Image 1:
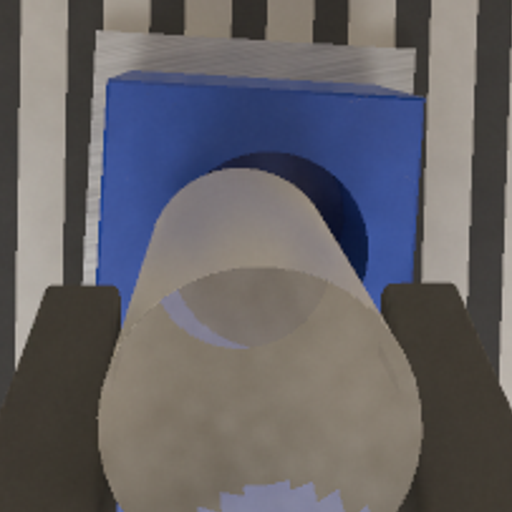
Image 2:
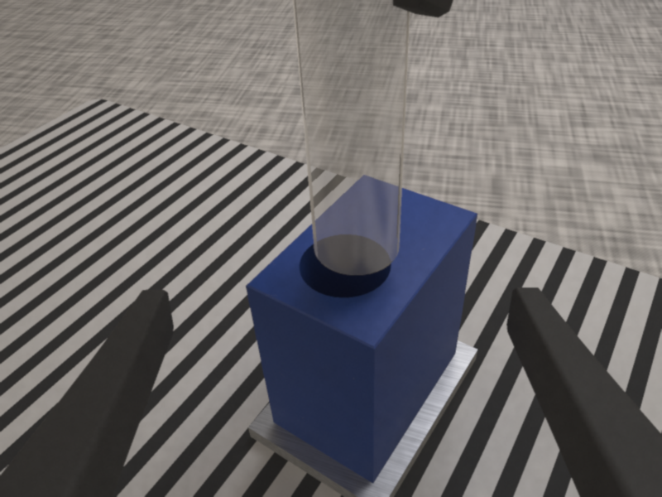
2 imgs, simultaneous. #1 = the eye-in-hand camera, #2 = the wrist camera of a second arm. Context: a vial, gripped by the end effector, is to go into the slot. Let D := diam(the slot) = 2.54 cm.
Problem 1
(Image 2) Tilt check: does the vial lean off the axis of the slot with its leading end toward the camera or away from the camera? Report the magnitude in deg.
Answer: 0°
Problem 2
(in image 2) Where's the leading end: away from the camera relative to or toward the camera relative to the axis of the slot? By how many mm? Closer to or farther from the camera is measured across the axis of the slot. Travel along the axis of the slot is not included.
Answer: 1.9 mm toward
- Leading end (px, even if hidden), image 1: (240, 257)
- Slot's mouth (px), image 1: (269, 250)
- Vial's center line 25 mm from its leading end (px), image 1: (243, 285)
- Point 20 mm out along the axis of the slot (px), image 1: (274, 270)
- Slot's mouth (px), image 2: (345, 264)
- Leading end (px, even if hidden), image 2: (356, 248)
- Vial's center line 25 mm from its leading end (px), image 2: (355, 169)
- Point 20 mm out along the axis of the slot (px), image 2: (342, 206)
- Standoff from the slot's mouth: 7.6 mm
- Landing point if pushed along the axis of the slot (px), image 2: (357, 268)
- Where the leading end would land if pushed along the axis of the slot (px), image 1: (239, 250)
